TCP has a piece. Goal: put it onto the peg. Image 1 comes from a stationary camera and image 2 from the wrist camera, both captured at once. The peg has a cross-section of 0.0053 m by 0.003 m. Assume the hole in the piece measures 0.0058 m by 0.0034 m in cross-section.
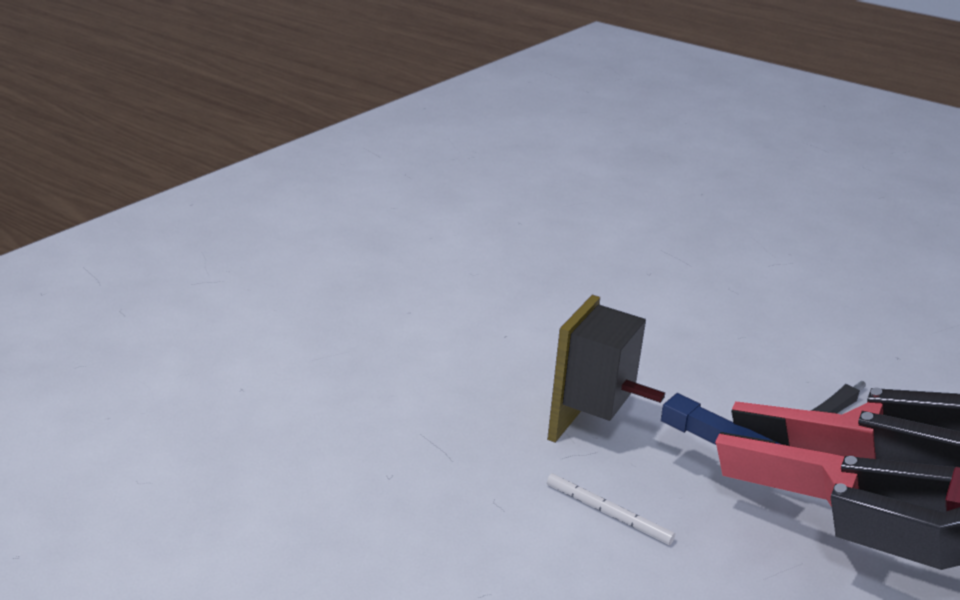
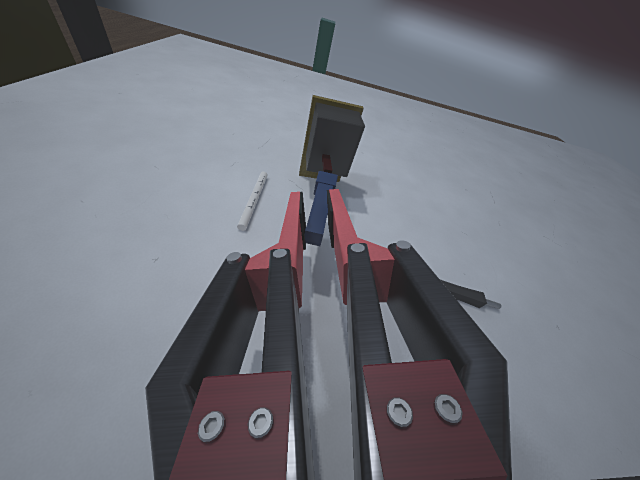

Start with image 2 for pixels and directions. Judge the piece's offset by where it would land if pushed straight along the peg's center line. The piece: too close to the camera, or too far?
Too far
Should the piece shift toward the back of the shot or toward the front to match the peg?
Toward the front
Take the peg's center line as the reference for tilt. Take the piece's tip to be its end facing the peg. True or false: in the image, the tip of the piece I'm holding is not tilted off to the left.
True
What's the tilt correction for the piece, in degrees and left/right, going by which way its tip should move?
11° left
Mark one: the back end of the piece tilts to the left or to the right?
left
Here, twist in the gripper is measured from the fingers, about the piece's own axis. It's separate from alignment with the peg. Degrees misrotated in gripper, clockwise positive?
+12°
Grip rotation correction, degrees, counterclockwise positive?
+12°
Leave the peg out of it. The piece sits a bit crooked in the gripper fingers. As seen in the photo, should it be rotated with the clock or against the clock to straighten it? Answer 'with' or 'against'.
against
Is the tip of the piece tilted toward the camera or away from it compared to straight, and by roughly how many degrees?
Away from the camera, 5°
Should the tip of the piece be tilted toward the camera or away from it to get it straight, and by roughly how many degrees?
Toward the camera, 5°
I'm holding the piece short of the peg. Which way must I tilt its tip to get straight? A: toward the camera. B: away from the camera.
A
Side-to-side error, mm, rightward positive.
-1.3 mm
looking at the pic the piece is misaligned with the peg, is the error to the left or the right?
to the left
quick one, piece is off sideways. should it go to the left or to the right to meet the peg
to the right
